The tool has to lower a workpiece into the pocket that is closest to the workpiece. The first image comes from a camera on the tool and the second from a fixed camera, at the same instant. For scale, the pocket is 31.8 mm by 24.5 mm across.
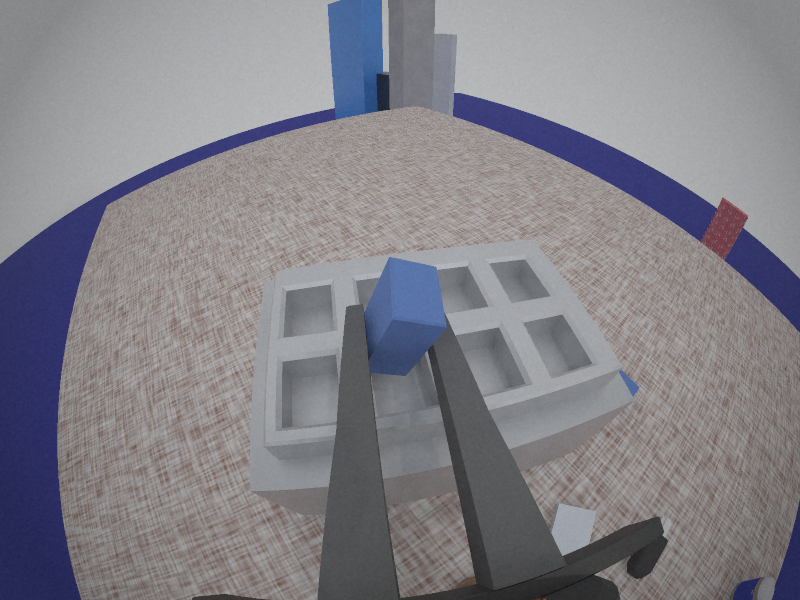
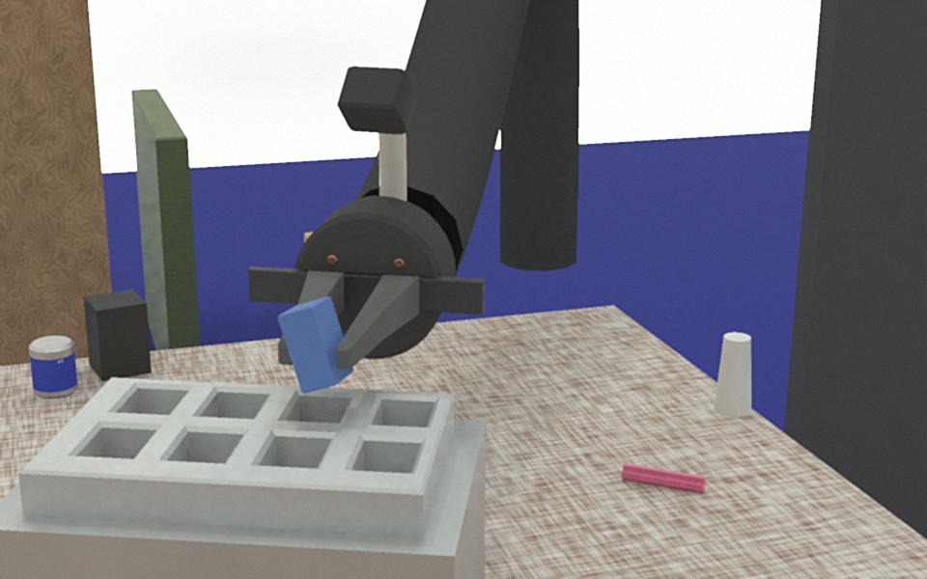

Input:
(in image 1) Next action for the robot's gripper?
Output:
Tilt the workpiece's back end 19° left and 6° farther from the camera, pivoting on its leading end. Turn it 7° counterclockwise, as seen from its back end. Shift the workpiece 6.9 mm right and 4.3 mm closer to the camera. Then slide it straight in.
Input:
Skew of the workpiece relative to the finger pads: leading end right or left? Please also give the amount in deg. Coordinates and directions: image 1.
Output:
left, 19°
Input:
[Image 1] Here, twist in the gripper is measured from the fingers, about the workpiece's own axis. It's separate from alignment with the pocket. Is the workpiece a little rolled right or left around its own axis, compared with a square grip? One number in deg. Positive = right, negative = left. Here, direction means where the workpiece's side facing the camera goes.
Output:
-5
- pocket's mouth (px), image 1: (401, 373)
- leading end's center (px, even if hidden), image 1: (382, 346)
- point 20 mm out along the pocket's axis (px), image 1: (401, 344)
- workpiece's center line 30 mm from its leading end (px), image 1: (410, 300)
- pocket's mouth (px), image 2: (318, 406)
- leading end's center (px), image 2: (328, 382)
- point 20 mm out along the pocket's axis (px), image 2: (317, 364)
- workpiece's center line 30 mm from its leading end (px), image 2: (307, 317)
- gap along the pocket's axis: 13.5 mm
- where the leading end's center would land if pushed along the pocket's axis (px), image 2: (329, 411)
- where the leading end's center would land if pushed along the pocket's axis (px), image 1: (384, 365)
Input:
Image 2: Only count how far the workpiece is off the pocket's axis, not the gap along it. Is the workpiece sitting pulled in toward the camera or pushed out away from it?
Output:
Pulled in toward the camera, 6.5 mm.
